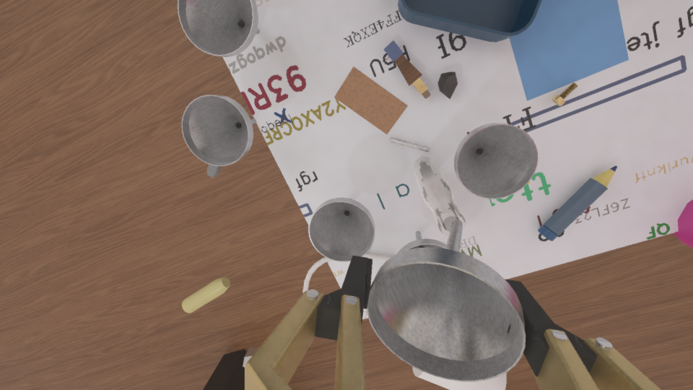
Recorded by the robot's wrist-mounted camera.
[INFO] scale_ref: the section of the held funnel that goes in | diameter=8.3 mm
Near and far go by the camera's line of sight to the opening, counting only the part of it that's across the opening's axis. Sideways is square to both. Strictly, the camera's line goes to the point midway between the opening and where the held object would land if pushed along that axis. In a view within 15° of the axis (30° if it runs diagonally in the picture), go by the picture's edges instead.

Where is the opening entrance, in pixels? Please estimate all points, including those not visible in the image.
(451, 224)

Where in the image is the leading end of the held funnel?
(457, 224)

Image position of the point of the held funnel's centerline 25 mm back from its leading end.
(453, 245)

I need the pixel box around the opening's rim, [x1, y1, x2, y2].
[442, 216, 460, 231]

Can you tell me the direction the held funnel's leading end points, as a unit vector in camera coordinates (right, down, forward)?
[0.40, -0.40, 0.82]

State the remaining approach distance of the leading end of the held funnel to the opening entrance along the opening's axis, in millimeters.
7 mm

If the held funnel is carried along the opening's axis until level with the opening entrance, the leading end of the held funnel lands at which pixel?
(455, 219)

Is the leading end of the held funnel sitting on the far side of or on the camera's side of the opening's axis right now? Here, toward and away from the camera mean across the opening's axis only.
camera's side

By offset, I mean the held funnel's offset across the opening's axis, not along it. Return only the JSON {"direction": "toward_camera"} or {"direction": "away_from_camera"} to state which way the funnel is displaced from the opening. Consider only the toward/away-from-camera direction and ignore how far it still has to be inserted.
{"direction": "toward_camera"}

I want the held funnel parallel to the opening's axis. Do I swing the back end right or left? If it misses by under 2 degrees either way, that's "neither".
right

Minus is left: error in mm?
3 mm

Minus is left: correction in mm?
-3 mm
